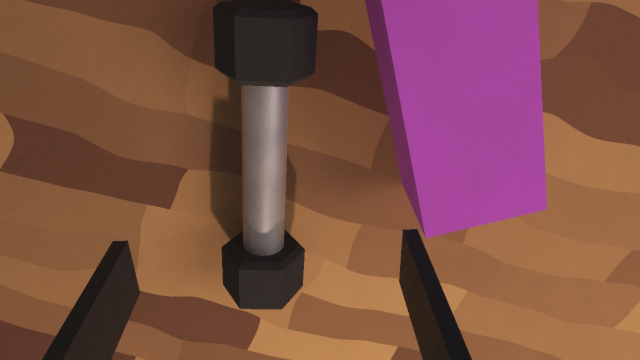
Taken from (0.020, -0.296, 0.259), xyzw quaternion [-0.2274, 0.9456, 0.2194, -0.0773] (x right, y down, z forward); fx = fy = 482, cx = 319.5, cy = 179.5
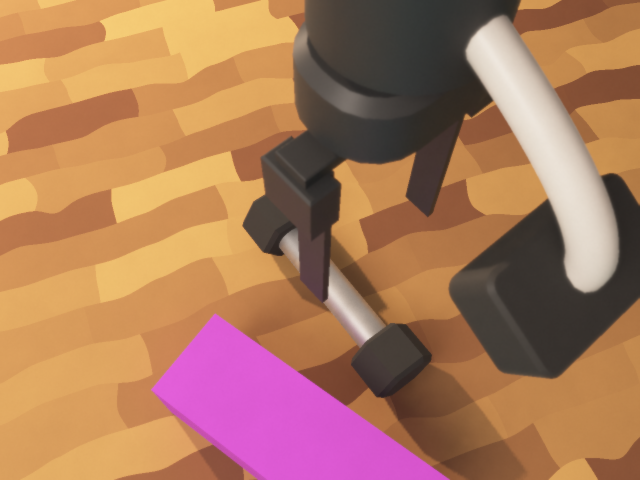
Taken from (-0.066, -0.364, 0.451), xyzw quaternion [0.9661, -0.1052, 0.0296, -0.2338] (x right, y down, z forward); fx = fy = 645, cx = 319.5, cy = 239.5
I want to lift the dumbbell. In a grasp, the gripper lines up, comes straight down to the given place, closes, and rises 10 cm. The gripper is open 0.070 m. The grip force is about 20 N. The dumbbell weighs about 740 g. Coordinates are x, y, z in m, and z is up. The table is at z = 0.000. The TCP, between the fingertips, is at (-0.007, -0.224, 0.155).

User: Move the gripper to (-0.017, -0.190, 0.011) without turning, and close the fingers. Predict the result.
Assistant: It's held firmly, and lifts cleanly.
